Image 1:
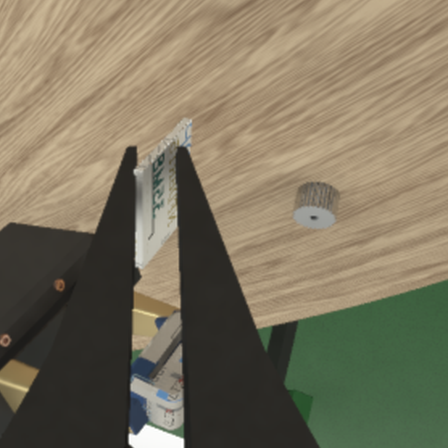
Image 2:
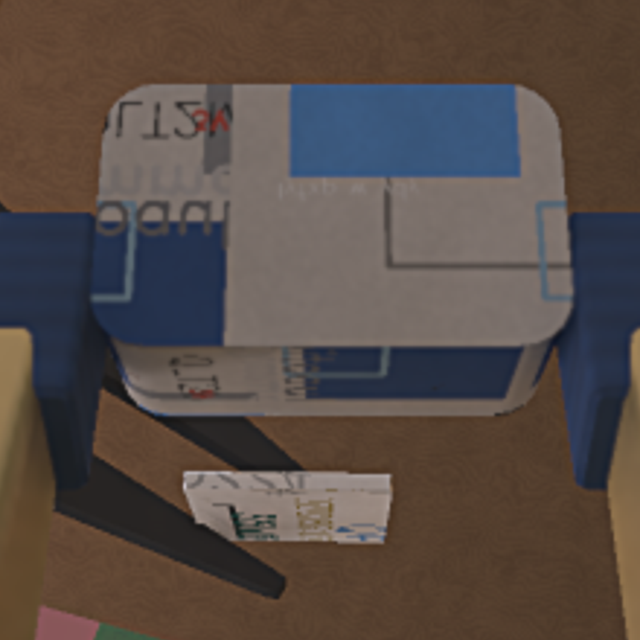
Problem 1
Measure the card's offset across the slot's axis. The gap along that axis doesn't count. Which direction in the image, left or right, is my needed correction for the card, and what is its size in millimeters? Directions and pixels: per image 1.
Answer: Right, 3.2 mm

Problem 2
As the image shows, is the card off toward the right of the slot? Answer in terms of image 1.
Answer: No

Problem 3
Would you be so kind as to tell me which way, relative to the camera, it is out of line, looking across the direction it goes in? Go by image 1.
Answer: Toward the camera

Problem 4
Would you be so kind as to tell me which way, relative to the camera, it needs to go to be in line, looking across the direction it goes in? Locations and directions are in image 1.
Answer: Away from the camera

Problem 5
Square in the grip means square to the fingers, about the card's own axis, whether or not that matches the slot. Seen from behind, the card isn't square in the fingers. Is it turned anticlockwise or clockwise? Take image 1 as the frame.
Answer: clockwise

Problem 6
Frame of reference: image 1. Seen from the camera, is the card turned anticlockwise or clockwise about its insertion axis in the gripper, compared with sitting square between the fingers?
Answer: Clockwise
